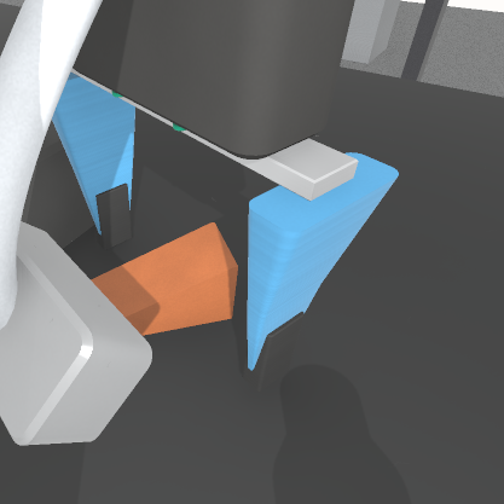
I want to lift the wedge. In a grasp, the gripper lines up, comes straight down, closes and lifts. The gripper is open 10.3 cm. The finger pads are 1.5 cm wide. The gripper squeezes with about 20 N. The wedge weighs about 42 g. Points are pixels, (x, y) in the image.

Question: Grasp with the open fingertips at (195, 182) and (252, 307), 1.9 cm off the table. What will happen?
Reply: It slips out as the fingers close.
